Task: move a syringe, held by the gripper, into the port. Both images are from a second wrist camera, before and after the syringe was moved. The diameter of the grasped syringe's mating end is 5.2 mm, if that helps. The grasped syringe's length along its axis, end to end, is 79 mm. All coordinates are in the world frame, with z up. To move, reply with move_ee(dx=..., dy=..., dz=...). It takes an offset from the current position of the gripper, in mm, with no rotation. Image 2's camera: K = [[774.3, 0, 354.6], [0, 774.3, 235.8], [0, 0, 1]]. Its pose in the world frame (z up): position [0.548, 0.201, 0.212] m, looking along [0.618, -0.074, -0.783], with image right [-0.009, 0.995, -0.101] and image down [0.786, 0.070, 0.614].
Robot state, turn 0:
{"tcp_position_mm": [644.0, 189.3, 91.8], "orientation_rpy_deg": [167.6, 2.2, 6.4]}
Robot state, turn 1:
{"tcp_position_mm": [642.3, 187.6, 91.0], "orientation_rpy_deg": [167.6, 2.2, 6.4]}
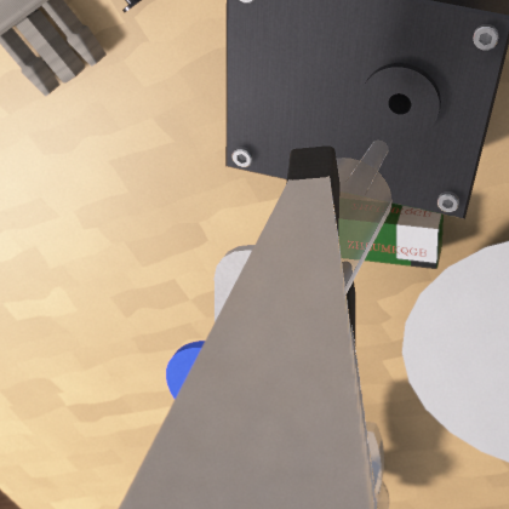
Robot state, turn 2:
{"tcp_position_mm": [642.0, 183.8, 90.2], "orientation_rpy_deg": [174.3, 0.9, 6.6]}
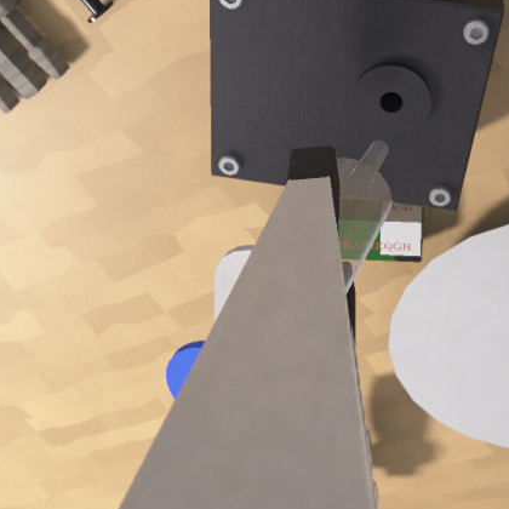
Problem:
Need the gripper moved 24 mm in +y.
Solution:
move_ee(dx=0.0, dy=24.0, dz=0.0)

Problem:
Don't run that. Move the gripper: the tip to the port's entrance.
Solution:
move_ee(dx=-2.2, dy=1.4, dz=-18.1)

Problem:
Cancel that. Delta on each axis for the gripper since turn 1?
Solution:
[-0.3, -3.8, -0.8]
